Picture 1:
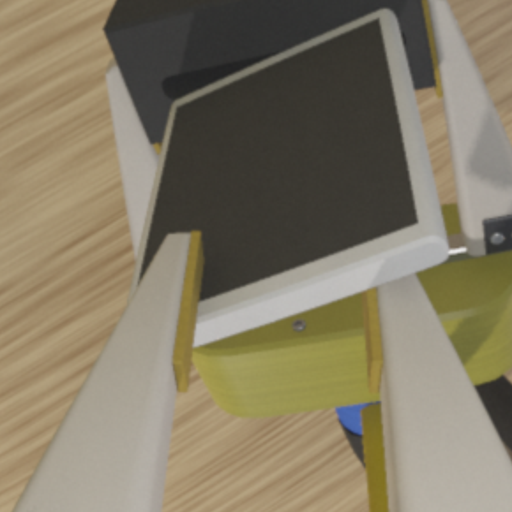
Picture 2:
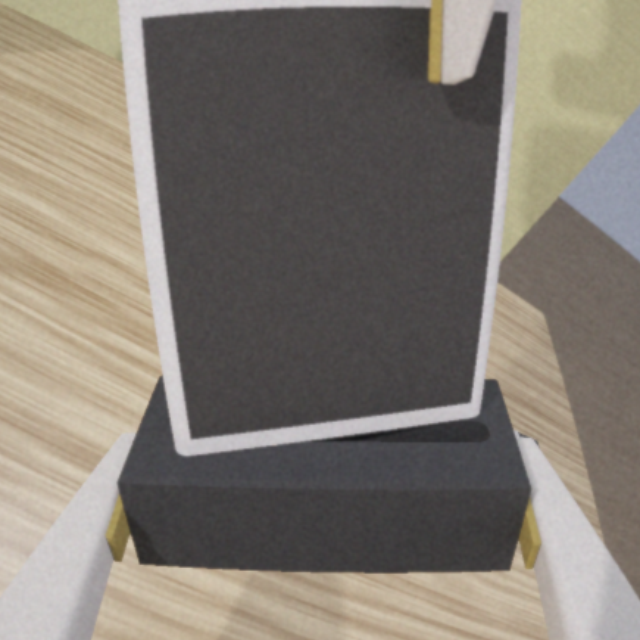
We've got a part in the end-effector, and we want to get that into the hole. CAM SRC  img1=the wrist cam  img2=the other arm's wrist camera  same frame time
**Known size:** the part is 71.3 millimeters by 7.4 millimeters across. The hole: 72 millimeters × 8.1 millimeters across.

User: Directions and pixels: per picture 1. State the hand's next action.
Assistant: Roll the part 13° clockwise, as seen from its back end. Then slide it straight in.

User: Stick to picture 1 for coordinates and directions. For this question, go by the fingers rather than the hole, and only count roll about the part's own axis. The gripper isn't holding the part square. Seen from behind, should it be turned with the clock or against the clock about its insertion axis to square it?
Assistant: It should be turned with the clock.
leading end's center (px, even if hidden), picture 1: (280, 64)
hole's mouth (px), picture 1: (281, 64)
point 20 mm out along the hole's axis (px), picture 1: (280, 100)
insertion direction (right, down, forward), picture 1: [0.02, -0.61, 0.79]
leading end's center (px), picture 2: (332, 429)
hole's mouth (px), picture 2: (333, 430)
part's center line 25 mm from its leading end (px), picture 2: (332, 333)
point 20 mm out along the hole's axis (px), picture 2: (333, 355)
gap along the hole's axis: 0 mm
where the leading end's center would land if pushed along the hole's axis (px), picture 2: (332, 430)
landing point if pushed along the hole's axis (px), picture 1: (280, 64)
